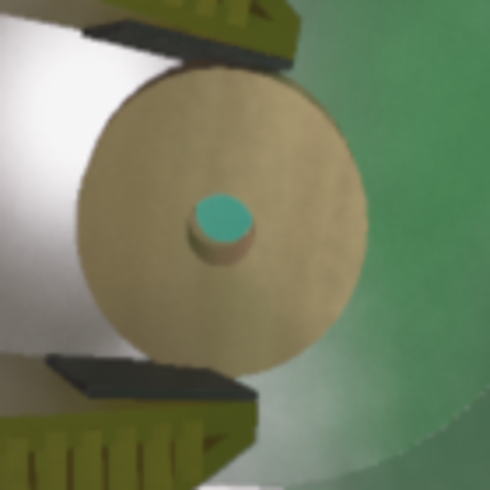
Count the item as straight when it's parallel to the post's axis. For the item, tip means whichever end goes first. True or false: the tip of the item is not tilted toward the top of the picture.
False
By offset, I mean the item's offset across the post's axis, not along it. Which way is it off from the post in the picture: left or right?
Left
